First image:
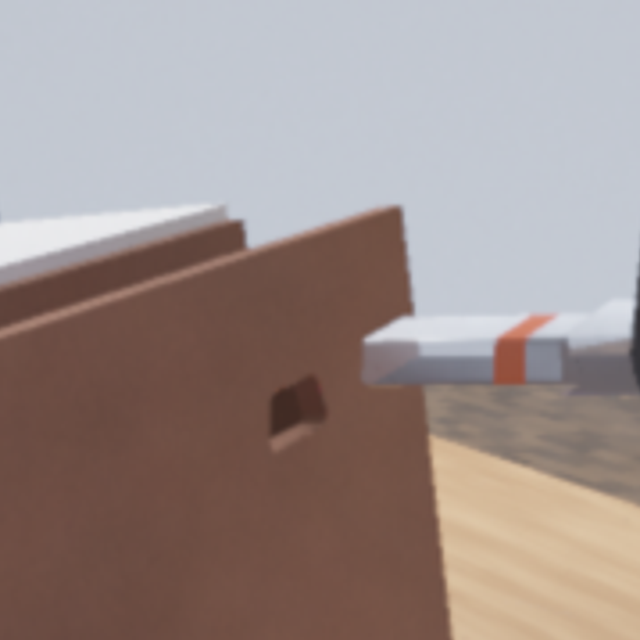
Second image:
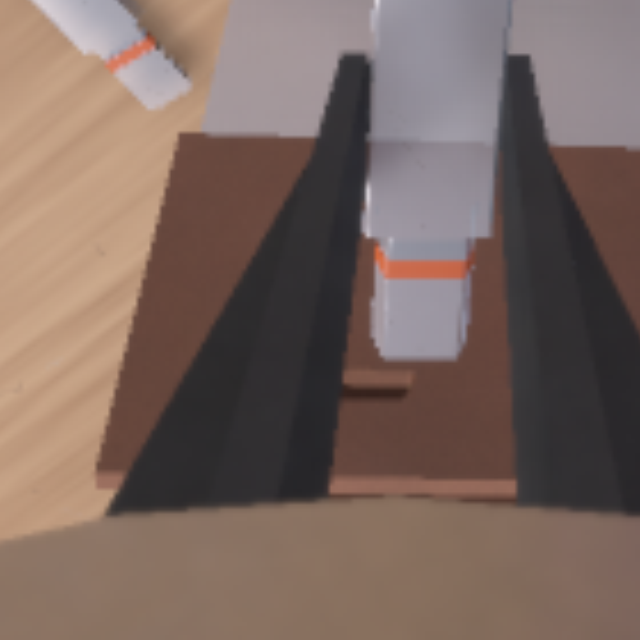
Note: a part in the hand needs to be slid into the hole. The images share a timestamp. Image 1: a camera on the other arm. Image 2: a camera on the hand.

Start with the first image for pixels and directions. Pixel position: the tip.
(385, 349)

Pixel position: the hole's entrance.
(297, 410)

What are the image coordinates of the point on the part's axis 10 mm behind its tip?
(497, 348)

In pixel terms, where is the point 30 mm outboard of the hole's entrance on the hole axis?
(622, 395)

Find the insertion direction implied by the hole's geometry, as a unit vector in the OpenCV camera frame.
[-0.92, 0.01, 0.40]

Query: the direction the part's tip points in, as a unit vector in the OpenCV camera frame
[-0.91, -0.03, 0.41]

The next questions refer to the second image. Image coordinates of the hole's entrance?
(363, 384)

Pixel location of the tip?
(419, 348)

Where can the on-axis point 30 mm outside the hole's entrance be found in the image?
(367, 189)

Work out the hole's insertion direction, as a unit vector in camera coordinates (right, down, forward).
[-0.06, 0.85, 0.52]

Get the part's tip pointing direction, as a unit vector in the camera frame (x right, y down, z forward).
[-0.08, 0.87, 0.49]

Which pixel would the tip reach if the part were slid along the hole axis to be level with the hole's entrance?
(416, 422)

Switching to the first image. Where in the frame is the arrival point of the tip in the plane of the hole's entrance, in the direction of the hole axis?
(256, 357)

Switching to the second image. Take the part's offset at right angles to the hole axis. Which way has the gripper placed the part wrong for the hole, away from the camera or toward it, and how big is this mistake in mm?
Toward the camera, 6.1 mm.

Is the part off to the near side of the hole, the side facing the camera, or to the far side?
near

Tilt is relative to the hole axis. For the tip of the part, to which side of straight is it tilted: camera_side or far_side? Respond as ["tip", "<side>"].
["tip", "camera_side"]

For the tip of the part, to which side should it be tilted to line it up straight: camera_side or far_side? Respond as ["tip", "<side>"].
["tip", "far_side"]

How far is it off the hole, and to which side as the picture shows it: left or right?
6.4 mm to the right

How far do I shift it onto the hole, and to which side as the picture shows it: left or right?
6.4 mm to the left

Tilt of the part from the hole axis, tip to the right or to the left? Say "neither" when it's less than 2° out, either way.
neither
